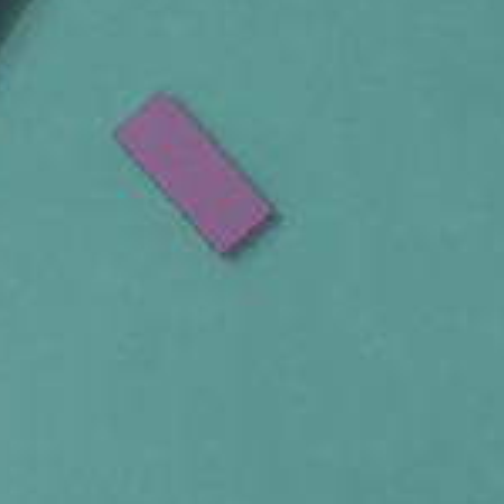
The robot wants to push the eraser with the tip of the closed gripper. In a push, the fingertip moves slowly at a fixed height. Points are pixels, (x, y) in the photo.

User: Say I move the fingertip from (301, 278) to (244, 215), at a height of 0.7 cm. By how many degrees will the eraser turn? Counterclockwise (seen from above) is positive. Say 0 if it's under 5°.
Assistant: 0
